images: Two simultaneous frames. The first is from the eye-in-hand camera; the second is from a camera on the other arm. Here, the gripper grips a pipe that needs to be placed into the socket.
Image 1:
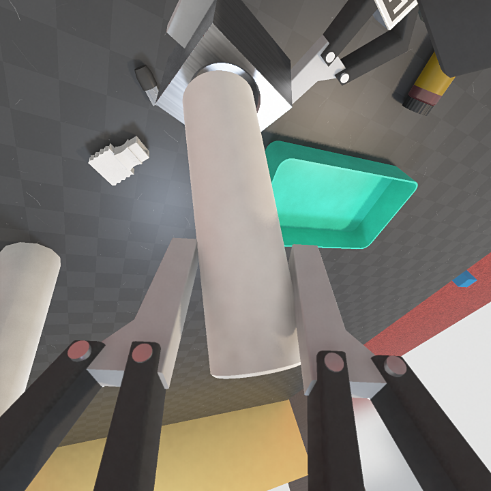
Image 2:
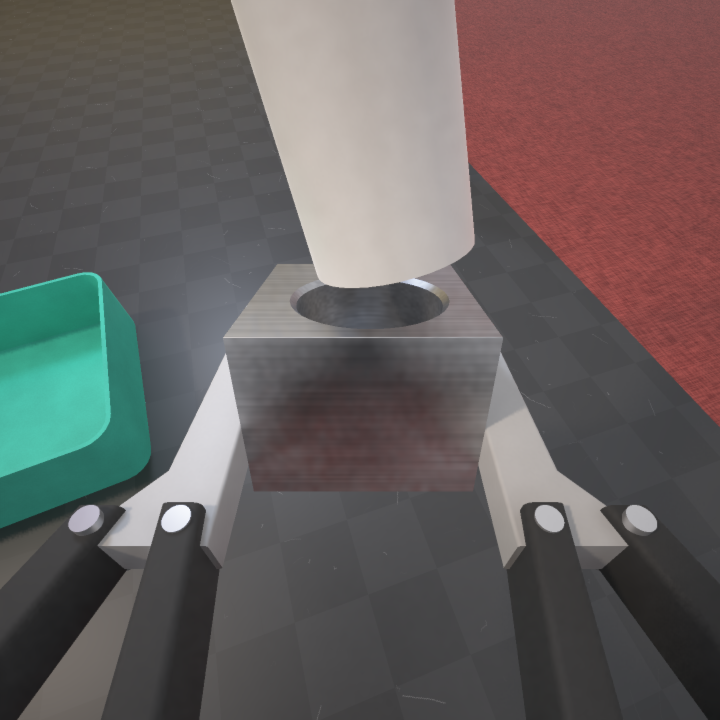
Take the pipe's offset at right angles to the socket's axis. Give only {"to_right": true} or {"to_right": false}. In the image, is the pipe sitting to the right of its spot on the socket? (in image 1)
{"to_right": false}
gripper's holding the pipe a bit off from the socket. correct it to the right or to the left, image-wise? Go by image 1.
to the right
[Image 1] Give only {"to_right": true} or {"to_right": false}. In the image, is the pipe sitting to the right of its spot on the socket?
{"to_right": false}
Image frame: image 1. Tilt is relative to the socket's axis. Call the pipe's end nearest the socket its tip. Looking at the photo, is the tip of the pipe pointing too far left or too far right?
It's pointing too far left.
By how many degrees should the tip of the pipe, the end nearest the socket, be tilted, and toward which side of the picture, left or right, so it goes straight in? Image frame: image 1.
13° to the right
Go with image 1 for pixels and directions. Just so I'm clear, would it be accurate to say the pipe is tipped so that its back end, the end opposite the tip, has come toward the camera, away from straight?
No
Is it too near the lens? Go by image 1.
Yes
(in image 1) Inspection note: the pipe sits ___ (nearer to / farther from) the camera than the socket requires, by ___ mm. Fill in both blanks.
Nearer to, 5 mm
